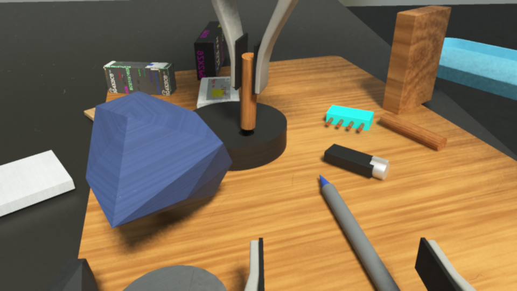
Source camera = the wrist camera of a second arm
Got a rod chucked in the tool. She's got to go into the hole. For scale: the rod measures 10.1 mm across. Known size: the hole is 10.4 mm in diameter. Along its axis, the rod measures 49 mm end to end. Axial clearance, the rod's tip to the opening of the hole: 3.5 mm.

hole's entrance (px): (246, 132)
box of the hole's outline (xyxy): [238, 129, 254, 136]
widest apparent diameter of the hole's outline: 16 px
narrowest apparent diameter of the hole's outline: 7 px
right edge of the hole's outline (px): (254, 132)
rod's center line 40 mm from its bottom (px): (249, 70)
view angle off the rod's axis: 55°
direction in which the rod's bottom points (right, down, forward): [-0.05, 0.78, 0.62]
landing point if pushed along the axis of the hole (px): (247, 130)
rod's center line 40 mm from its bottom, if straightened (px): (245, 66)
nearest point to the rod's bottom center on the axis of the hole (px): (246, 127)

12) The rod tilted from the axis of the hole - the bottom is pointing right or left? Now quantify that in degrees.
left, 3°

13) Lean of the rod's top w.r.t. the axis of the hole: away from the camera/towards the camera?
towards
